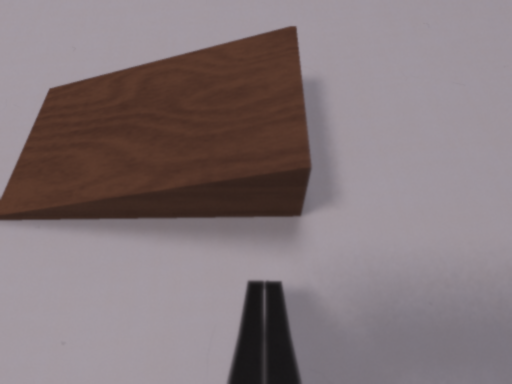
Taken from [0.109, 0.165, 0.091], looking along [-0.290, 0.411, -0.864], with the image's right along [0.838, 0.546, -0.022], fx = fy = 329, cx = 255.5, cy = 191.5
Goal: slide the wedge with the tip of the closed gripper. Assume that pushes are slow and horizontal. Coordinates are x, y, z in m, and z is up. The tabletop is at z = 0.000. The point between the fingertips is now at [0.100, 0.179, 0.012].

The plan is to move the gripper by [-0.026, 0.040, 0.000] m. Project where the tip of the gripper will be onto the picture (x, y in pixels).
[262, 140]

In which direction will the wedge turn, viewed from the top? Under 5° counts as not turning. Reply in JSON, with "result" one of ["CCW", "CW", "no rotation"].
{"result": "CCW"}
